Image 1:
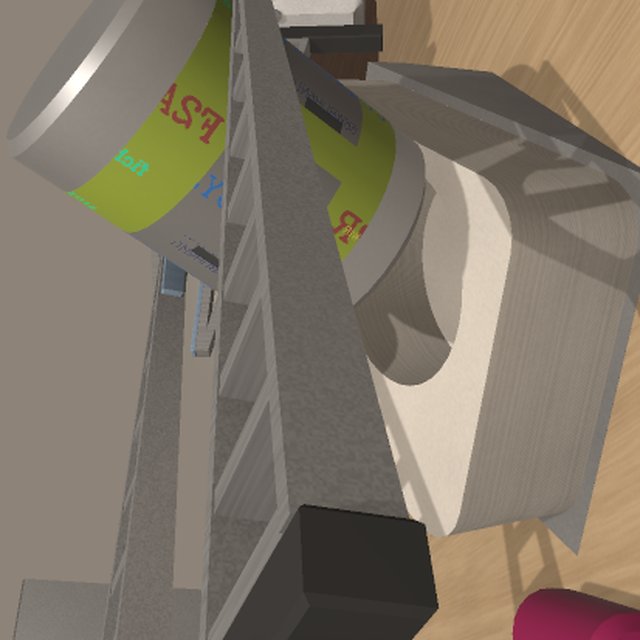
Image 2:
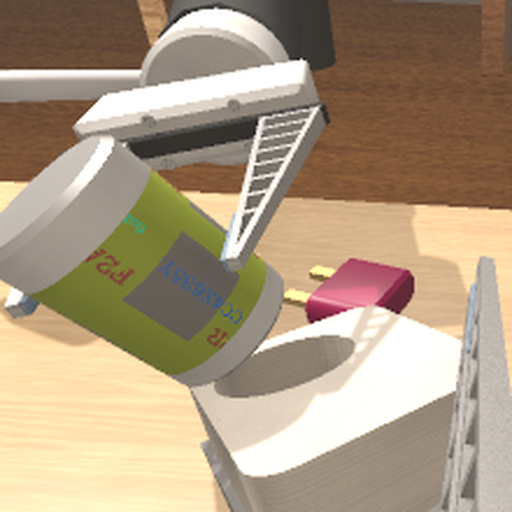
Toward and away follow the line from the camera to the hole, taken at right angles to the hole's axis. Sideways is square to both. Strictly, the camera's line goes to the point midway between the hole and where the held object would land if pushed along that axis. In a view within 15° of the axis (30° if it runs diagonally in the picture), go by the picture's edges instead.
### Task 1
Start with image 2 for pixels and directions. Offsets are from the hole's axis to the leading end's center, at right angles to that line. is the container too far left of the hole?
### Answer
yes

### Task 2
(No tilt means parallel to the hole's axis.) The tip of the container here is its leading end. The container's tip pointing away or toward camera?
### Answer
away

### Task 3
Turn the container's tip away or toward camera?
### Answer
toward

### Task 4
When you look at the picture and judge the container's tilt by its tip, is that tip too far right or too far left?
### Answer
The tip is too far right.

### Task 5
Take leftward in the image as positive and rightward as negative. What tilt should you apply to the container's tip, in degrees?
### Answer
30°
